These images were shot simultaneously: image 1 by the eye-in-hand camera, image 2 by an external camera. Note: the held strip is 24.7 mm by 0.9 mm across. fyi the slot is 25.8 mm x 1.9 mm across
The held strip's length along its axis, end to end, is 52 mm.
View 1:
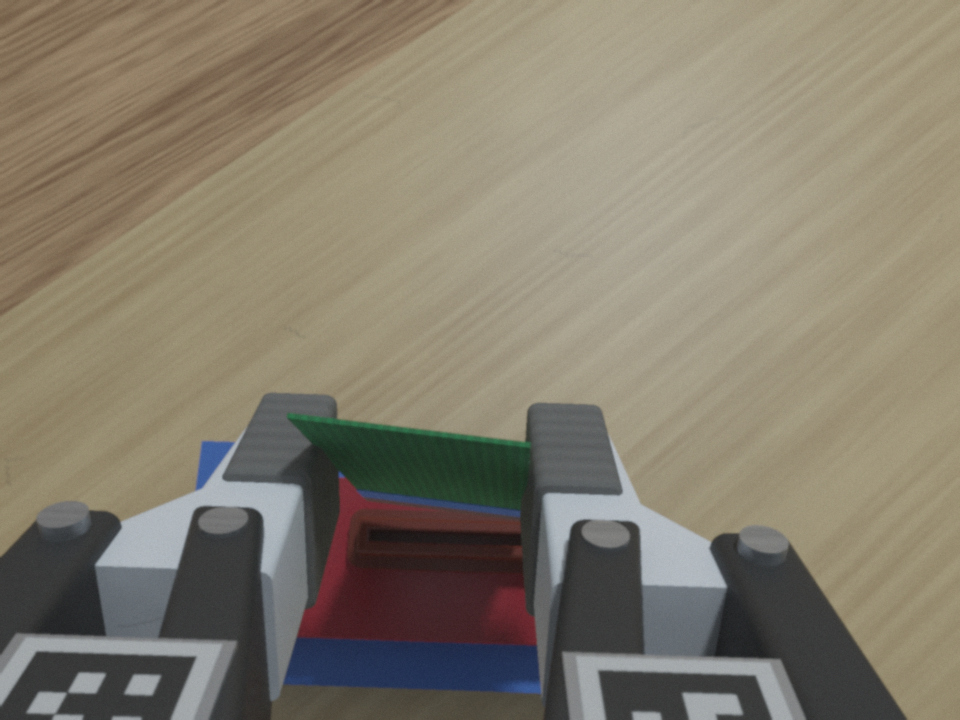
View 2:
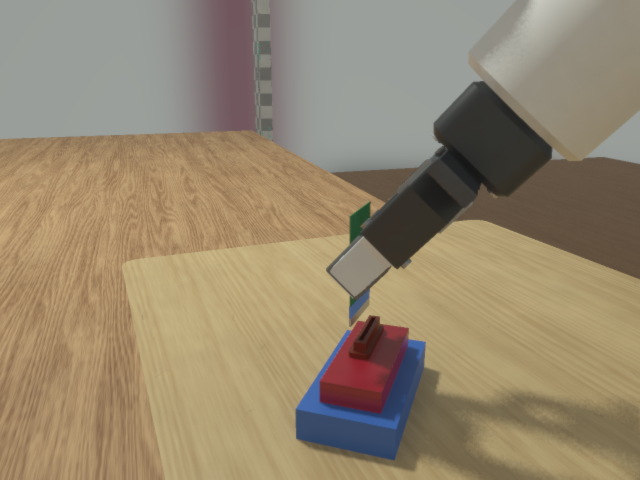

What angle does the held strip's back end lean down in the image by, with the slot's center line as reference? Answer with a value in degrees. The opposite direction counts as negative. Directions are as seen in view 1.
0

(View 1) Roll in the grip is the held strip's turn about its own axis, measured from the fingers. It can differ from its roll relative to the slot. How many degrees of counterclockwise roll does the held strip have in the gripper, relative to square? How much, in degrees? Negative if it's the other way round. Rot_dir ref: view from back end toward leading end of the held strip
-6

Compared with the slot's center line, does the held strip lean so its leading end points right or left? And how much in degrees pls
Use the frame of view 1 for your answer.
right, 2 deg

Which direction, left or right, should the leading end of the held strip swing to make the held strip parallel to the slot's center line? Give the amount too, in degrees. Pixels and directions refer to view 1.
left, 2 deg

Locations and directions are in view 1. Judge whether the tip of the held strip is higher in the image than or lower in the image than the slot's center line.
higher

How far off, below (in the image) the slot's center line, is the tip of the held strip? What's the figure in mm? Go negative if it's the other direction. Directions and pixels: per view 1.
-3.8

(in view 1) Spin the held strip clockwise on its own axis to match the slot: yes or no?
no

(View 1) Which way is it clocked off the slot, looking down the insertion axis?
Clockwise
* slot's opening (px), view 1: [449, 537]
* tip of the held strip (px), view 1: [445, 508]
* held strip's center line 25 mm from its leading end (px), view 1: [431, 478]
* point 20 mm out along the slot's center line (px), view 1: [444, 520]
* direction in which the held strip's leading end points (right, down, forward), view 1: [0.04, 0.31, 0.95]
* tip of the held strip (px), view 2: [359, 315]
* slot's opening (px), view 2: [367, 327]
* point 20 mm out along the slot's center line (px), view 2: [368, 288]
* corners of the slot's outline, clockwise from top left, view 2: [371, 316], [375, 317], [362, 340], [358, 339]
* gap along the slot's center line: 6.1 mm
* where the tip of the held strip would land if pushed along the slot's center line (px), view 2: [359, 327]
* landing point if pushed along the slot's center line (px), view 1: [446, 513]
